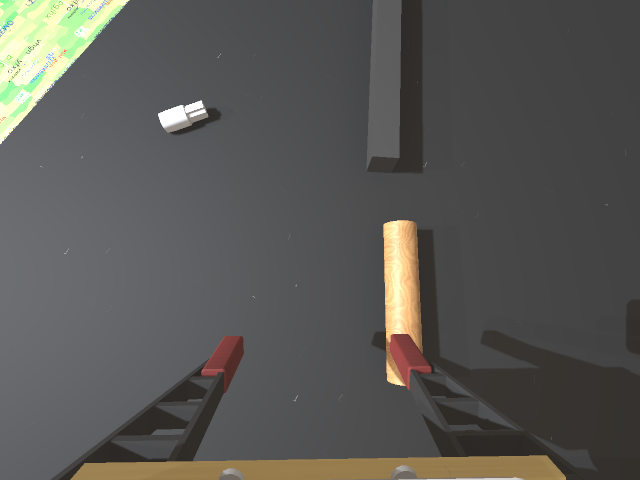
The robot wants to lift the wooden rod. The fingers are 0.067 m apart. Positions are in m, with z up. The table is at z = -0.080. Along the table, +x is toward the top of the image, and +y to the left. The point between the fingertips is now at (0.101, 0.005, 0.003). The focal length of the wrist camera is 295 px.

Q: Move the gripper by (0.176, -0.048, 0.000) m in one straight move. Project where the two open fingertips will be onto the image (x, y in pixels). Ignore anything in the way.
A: (341, 27) and (456, 27)

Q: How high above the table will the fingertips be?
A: 0.083 m

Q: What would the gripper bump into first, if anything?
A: Nothing
